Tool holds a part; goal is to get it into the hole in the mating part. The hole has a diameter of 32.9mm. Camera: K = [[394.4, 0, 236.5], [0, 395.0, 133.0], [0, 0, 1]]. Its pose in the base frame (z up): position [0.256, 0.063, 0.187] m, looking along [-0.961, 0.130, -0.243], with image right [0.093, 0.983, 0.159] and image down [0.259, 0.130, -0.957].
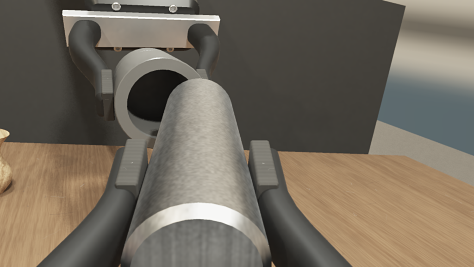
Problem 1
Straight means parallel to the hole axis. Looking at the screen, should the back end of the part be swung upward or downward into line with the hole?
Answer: upward
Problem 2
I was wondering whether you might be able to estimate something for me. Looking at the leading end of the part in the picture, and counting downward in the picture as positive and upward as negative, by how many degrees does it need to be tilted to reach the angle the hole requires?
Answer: +4°
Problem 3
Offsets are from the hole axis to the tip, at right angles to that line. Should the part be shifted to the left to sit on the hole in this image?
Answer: Yes
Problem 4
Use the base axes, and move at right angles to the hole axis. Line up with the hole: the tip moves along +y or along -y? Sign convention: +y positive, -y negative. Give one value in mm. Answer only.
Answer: -14
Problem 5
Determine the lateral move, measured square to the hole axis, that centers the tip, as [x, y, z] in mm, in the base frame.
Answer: [3.1, -13.7, -1.8]
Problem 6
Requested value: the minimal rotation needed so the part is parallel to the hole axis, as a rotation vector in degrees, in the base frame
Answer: [1, -6, 12]
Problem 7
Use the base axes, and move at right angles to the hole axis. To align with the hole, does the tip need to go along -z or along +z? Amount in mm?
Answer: -z, 2 mm
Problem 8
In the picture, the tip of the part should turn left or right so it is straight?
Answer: left
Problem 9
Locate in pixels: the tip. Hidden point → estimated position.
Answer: (199, 109)
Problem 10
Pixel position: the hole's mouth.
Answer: (163, 105)
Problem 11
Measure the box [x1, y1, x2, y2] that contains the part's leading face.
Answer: [171, 82, 227, 135]
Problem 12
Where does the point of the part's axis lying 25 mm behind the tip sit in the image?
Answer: (199, 128)
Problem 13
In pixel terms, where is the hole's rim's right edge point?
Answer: (198, 102)
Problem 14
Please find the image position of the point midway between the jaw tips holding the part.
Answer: (198, 165)
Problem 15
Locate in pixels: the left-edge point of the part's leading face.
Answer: (170, 109)
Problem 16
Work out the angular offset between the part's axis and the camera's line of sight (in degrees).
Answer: 17°
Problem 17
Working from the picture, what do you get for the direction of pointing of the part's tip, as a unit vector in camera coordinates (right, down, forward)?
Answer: [-0.09, -0.34, 0.93]
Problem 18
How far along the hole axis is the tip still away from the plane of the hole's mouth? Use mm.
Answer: Hard to tell from nearly end-on: about 0 to 18 mm. A look from the side would settle it.
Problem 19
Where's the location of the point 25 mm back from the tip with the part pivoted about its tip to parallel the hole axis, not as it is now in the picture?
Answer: (213, 123)
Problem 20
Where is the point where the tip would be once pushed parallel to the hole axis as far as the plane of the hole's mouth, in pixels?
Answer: (193, 104)
